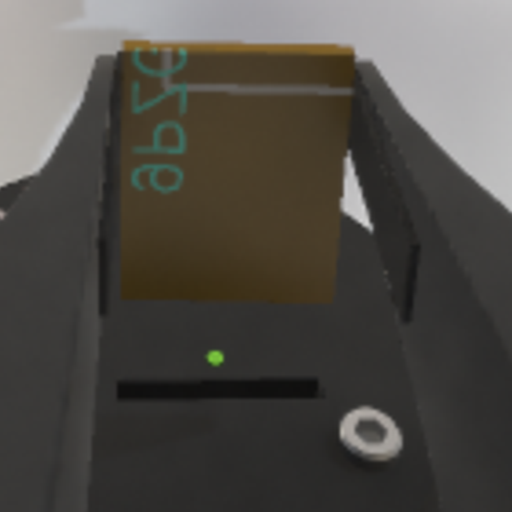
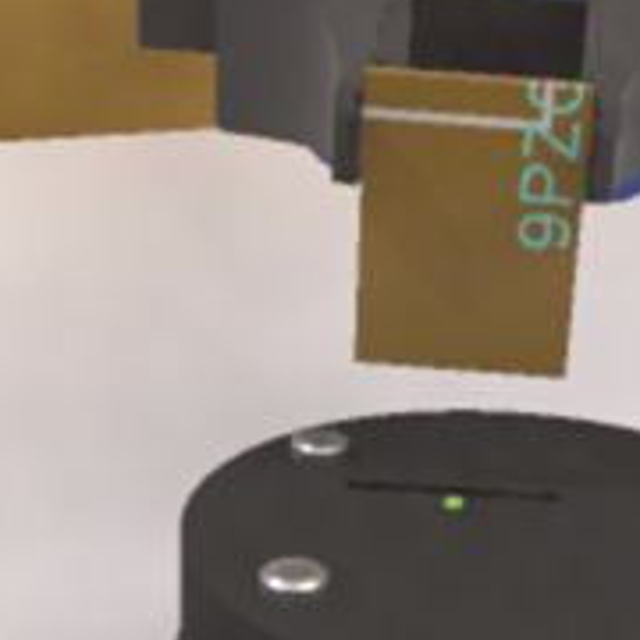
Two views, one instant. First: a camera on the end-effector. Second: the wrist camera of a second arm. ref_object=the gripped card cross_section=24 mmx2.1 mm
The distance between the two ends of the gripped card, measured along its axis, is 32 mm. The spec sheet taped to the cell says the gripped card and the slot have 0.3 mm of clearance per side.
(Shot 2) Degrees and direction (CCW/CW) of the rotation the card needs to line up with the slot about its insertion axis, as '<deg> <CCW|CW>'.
3 CCW
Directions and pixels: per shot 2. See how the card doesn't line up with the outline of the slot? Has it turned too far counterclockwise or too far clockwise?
clockwise
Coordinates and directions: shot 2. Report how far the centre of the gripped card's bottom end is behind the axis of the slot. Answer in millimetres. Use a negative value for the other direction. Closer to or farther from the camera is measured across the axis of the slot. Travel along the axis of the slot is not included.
1
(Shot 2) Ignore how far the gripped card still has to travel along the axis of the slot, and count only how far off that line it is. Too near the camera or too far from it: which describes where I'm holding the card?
Too far from it.
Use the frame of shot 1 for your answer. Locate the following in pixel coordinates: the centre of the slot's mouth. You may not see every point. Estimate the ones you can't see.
[218, 388]
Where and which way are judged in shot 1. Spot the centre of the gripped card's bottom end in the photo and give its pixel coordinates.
[226, 296]
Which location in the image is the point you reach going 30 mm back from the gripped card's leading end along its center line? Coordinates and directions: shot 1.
[237, 63]
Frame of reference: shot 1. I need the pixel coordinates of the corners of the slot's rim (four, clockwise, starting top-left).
[116, 380], [318, 378], [322, 396], [116, 399]
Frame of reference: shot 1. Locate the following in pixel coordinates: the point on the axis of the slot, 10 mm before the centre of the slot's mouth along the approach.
[221, 322]
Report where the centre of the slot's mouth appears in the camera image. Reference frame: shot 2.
[454, 489]
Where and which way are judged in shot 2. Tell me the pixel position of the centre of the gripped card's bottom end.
[460, 368]
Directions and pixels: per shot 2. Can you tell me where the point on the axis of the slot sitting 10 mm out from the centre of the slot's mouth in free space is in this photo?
[459, 408]
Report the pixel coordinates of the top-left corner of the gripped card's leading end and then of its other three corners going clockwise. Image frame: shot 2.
[355, 357], [565, 373], [565, 379], [353, 363]
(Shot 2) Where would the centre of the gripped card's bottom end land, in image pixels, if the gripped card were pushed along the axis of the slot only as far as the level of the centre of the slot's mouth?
[452, 486]
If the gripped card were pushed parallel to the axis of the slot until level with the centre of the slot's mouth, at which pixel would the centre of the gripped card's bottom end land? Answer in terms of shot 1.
[221, 394]
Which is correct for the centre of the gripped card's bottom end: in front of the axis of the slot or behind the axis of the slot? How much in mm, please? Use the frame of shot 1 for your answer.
In front, 1 mm
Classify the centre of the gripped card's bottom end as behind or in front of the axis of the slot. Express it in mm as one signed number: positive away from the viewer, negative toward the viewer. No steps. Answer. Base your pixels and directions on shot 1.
-1
